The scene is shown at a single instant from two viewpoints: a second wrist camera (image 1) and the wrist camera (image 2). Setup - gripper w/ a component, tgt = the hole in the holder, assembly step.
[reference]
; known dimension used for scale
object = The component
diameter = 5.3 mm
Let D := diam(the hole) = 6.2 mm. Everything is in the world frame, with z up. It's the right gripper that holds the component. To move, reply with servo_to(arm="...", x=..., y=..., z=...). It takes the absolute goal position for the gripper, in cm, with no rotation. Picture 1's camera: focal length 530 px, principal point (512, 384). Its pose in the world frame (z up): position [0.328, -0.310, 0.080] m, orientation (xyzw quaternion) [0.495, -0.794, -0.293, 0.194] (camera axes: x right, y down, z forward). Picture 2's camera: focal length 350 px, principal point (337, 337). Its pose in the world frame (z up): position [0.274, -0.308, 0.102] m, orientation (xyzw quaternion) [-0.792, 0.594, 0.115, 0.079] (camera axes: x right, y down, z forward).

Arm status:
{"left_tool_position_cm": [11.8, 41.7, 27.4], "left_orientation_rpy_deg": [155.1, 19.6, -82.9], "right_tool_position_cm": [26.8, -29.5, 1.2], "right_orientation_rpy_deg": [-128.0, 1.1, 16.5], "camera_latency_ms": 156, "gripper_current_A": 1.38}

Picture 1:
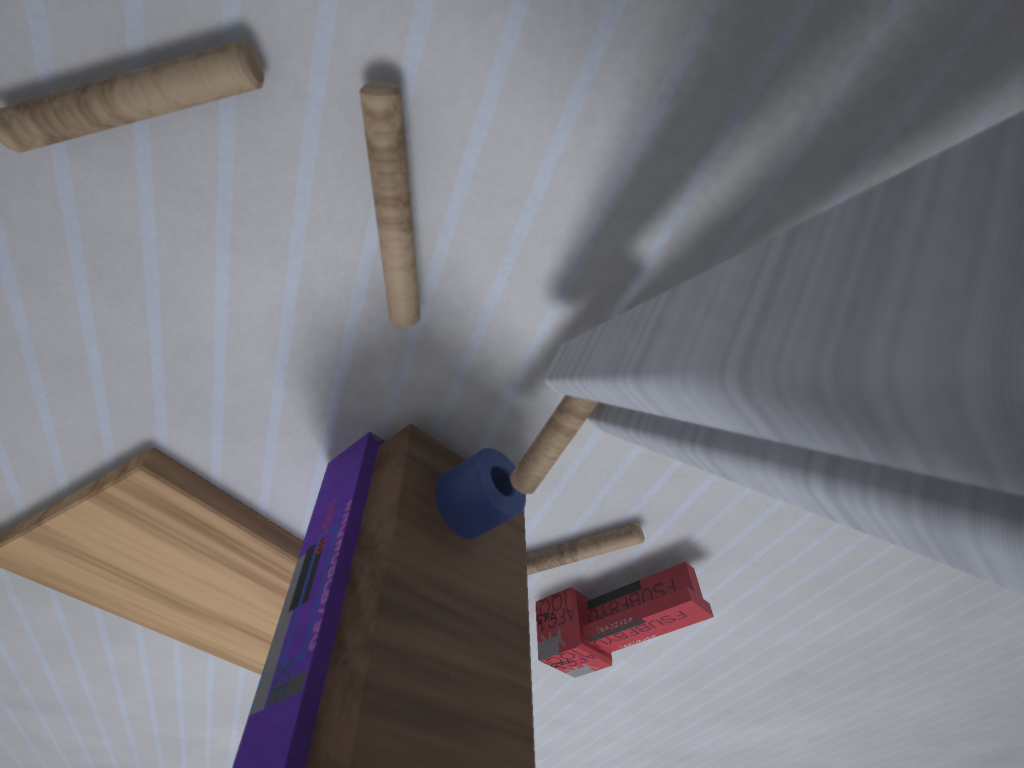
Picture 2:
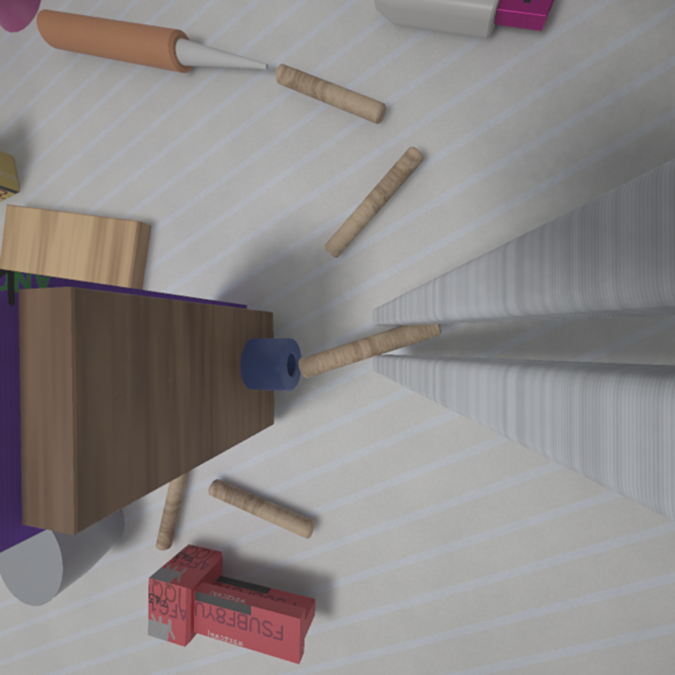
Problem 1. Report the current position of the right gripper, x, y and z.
[26.8, -29.5, 1.2]
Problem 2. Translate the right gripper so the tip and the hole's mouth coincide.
servo_to(arm="right", x=26.8, y=-29.1, z=0.9)
